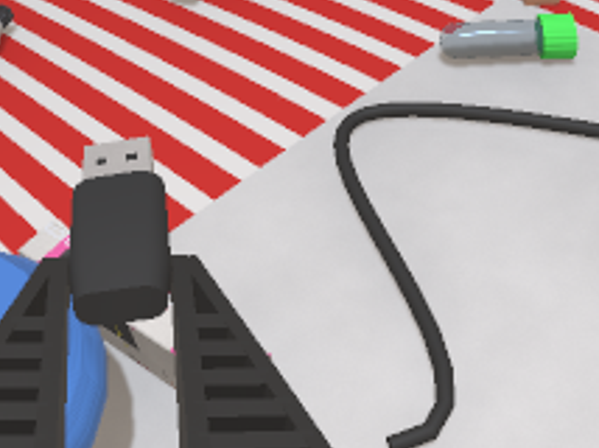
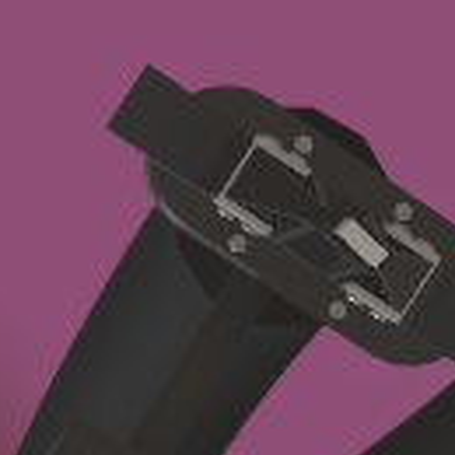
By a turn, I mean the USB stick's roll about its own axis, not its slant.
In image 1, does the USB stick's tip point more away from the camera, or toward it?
away
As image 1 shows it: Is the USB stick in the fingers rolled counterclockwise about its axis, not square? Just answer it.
yes
